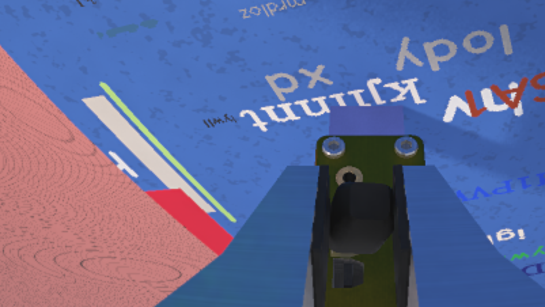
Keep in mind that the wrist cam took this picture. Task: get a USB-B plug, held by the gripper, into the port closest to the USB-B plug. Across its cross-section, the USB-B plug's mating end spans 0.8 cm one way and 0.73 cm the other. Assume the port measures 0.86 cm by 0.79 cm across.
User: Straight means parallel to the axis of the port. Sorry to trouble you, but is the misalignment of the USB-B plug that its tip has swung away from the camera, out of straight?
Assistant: Yes
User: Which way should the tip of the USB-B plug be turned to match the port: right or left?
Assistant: Right
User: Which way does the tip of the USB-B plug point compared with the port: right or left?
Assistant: Left
